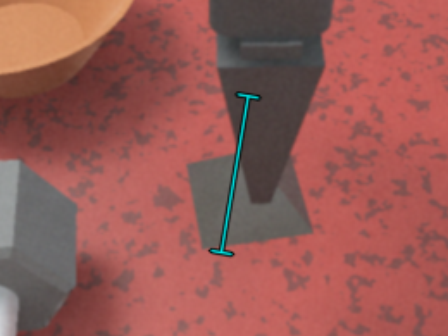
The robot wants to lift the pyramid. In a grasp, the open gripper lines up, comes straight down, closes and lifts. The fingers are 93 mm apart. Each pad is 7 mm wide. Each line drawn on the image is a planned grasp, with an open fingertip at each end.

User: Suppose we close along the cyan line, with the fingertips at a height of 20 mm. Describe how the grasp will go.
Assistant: It slips out of the fingers as they lift.
